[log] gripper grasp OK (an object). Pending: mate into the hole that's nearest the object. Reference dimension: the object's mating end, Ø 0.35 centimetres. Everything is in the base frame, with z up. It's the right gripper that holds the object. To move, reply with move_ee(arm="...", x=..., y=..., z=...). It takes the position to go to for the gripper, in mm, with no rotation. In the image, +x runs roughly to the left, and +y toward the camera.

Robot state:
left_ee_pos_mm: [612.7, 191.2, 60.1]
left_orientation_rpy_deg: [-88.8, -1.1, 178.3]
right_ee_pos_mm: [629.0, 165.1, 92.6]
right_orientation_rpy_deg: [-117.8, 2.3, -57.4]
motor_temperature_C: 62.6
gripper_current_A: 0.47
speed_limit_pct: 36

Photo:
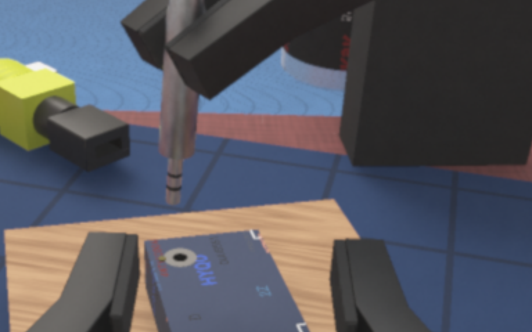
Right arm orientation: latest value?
[-117.8, 2.3, -57.4]
